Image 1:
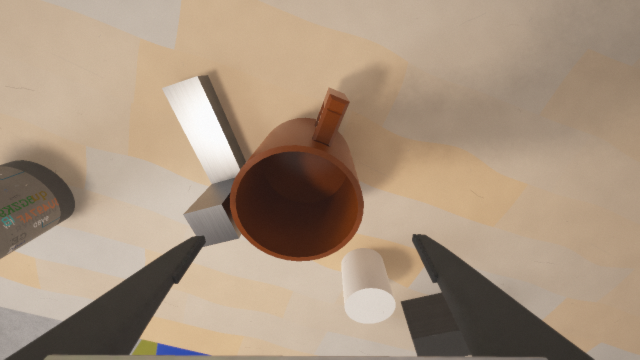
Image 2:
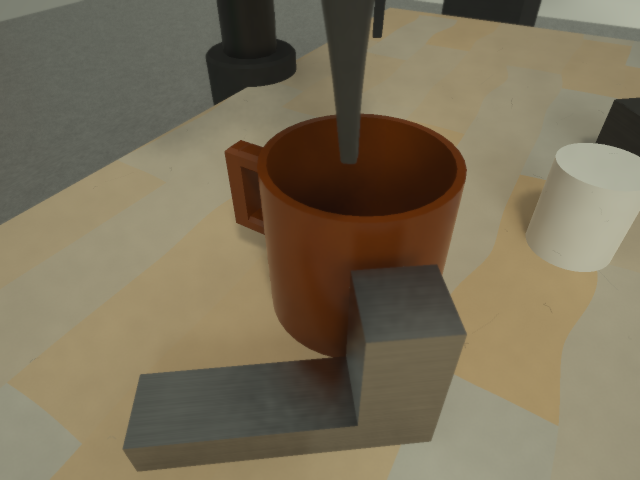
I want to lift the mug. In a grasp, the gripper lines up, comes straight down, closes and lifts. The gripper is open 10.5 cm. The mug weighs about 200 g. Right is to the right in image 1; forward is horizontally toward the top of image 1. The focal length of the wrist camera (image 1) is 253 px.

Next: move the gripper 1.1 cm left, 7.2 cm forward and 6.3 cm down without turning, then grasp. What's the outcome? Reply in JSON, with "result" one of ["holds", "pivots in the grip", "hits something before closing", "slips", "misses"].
{"result": "misses"}

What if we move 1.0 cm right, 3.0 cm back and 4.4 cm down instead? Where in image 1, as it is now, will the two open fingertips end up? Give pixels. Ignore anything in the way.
[252, 234] and [400, 233]

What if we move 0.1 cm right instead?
[207, 238] and [414, 237]
